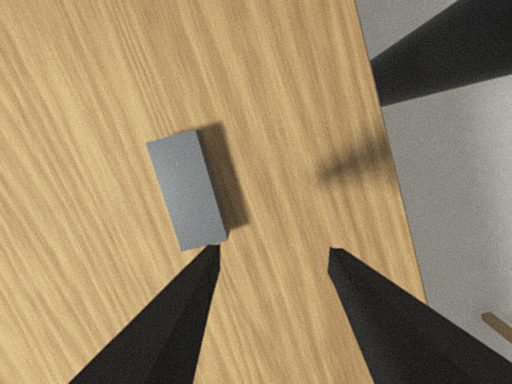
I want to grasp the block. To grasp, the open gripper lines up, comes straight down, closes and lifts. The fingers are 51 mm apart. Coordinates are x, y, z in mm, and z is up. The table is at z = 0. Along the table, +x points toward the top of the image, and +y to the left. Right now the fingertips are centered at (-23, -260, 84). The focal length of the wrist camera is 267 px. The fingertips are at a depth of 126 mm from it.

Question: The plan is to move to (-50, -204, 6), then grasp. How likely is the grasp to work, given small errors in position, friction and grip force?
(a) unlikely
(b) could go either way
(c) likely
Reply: a

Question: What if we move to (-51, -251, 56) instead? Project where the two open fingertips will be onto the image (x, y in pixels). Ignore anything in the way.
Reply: (211, 280) and (297, 282)

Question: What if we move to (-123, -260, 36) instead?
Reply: (232, 356) and (303, 358)

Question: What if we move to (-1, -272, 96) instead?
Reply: (243, 218) and (366, 221)

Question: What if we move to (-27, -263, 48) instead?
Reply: (232, 236) and (316, 238)

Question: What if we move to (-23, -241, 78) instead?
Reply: (182, 251) and (285, 254)

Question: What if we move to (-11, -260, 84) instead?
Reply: (219, 232) and (329, 235)

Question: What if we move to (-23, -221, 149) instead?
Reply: (15, 376) and (232, 382)

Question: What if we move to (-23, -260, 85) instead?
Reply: (220, 258) and (329, 260)
